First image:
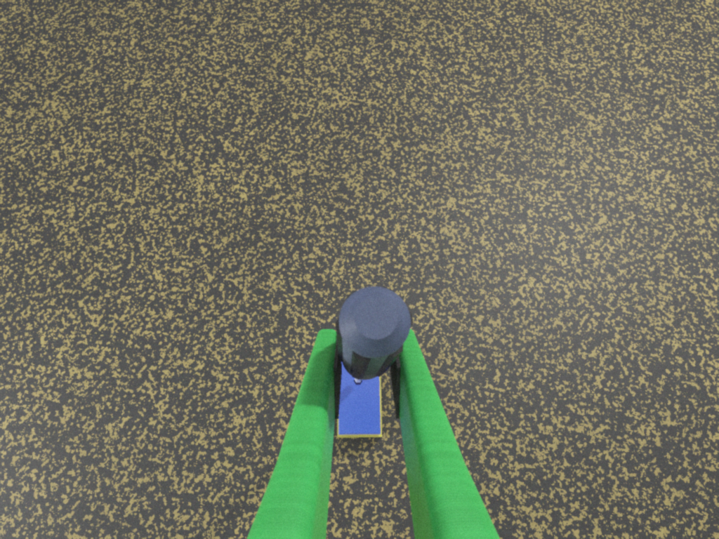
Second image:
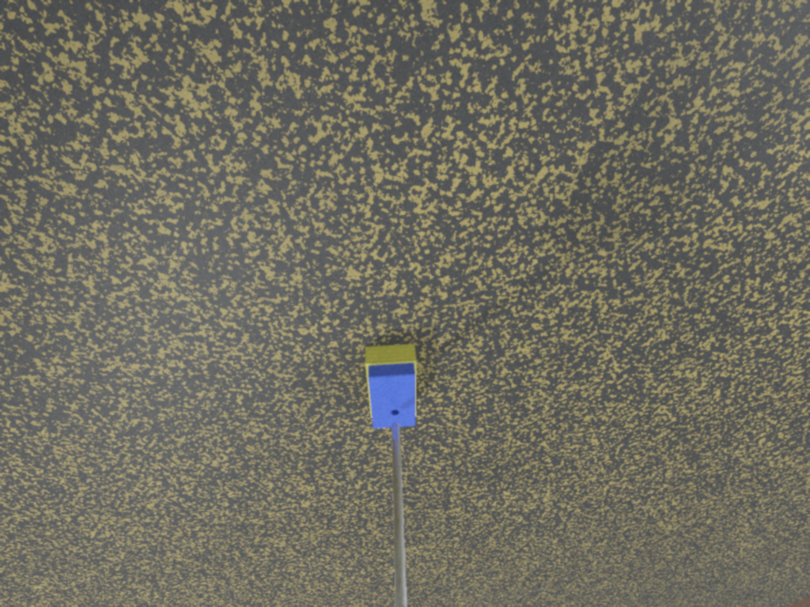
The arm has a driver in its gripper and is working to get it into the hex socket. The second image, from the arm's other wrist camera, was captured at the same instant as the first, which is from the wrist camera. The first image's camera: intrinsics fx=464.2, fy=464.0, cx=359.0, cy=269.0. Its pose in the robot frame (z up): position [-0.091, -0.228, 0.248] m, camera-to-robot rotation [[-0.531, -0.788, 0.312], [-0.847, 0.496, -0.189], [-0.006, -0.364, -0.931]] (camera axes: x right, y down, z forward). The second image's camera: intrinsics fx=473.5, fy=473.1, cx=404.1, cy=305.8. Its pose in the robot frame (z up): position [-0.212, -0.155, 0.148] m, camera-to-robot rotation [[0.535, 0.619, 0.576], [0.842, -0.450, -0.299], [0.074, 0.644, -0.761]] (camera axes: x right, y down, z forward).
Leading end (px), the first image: (358, 379)
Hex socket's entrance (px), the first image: (358, 380)
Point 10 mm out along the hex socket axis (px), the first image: (357, 377)
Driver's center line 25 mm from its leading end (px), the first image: (359, 373)
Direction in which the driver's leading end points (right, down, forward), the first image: [-0.03, 0.31, 0.95]
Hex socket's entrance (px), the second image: (394, 412)
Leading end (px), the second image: (395, 423)
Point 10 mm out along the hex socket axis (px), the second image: (396, 431)
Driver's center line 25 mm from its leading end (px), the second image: (397, 474)
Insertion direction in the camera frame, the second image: [-0.07, -0.64, 0.76]
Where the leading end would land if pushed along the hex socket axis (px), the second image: (394, 412)
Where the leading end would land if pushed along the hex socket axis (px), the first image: (358, 380)
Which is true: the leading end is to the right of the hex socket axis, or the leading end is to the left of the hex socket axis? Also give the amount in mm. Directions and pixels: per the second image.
0.1 mm left
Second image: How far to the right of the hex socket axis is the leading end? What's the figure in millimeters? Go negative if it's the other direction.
-0.1
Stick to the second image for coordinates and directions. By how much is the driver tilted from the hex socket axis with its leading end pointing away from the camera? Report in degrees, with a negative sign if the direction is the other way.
3.3
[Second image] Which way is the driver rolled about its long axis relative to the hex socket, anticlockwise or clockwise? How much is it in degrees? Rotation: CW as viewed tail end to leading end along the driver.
Hard to tell from this view: probably between 19.0° clockwise and 11.0° anticlockwise. A closer look or another angle would help.
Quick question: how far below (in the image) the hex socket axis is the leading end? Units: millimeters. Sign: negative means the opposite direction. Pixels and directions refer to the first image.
0.1
